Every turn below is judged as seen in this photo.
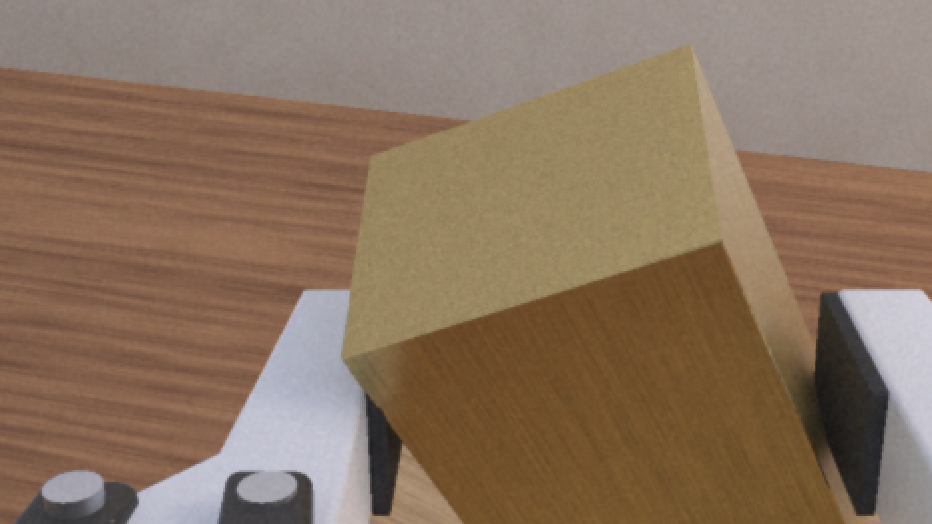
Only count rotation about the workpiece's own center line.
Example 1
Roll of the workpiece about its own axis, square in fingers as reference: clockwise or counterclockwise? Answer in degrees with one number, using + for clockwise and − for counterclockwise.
-23
